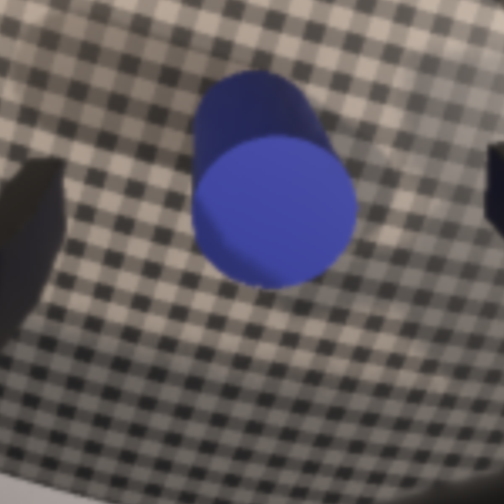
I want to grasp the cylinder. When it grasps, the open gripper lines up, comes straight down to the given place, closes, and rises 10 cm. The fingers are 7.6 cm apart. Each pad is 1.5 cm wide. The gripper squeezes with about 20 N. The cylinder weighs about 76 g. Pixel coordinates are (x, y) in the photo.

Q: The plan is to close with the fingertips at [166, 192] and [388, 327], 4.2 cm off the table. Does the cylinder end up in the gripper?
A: No.
